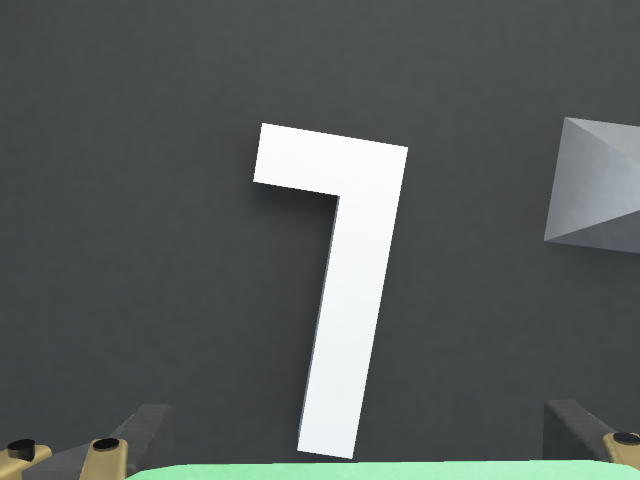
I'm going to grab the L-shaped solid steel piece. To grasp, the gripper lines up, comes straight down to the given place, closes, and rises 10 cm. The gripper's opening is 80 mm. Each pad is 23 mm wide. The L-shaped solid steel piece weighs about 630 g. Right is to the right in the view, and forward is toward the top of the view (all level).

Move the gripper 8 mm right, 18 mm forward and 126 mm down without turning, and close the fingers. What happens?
It's held firmly, and lifts cleanly.

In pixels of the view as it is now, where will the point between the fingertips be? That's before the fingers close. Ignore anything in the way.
[358, 274]
